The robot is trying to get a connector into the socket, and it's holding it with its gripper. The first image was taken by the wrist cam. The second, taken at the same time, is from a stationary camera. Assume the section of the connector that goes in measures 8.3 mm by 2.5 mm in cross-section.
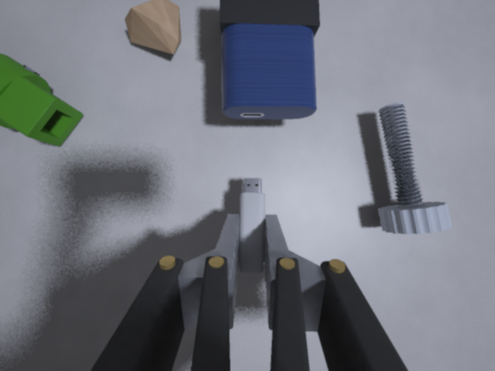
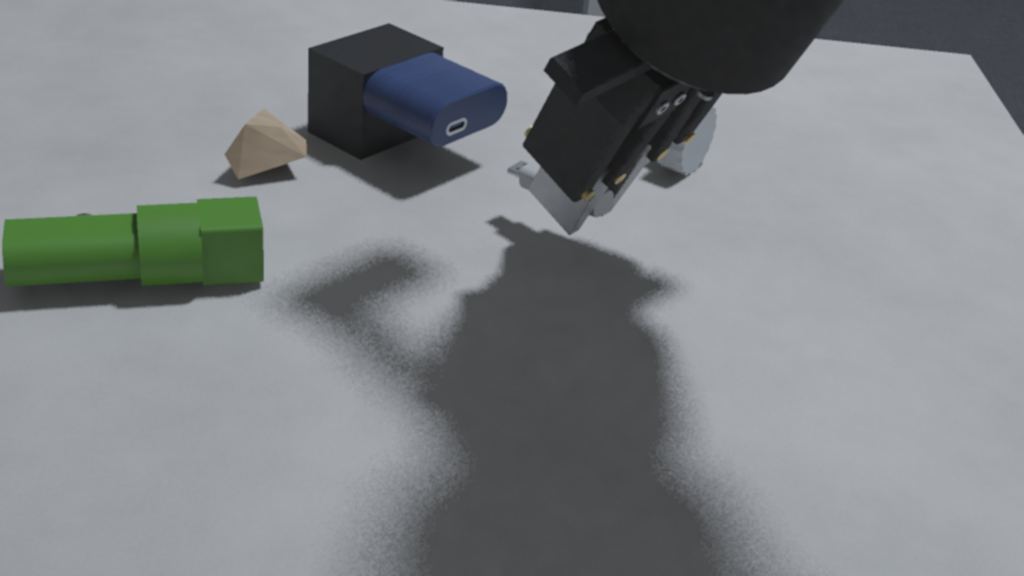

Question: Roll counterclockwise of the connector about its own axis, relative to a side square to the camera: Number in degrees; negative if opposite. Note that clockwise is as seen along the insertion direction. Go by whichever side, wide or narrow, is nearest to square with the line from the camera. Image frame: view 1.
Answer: 2

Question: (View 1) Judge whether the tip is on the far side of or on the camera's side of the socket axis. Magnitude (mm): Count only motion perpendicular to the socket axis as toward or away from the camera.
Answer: Far side, 4.5 mm

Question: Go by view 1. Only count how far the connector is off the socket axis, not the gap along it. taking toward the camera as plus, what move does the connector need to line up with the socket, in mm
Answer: +4.5 mm

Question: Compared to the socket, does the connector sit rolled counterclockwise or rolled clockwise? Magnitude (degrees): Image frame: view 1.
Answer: Counterclockwise, 7°

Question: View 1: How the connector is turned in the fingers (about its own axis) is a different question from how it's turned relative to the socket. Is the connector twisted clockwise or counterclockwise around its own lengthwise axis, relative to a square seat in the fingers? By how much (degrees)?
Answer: Counterclockwise, 2°

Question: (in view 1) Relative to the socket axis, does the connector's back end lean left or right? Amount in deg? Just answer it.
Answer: Left, 2°

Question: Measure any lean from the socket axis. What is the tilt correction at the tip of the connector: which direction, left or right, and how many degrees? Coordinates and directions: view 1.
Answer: Left, 2°

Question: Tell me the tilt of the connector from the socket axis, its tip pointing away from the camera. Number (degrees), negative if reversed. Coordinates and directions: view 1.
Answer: 5

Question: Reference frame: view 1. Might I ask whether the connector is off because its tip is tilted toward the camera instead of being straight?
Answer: No
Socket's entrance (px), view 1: (252, 115)
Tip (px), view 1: (252, 178)
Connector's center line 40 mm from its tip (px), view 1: (251, 269)
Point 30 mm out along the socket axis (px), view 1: (253, 181)
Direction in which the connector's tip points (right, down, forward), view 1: [0.02, -0.99, 0.16]
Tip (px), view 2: (514, 166)
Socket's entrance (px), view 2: (456, 126)
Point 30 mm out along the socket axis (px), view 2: (519, 157)
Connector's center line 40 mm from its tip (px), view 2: (602, 203)
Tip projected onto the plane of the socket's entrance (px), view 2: (455, 137)
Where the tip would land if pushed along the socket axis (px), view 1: (251, 118)

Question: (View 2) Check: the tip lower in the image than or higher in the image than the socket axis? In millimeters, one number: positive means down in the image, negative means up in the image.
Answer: 3.7

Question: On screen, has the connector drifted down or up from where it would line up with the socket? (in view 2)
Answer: Down
